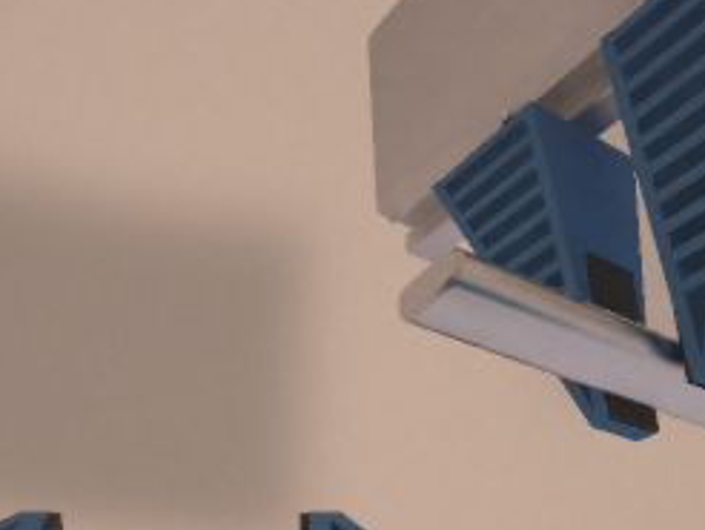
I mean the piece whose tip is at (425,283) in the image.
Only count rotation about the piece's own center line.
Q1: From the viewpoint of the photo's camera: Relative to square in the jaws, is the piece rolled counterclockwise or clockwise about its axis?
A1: counterclockwise
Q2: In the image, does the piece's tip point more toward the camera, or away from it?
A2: toward
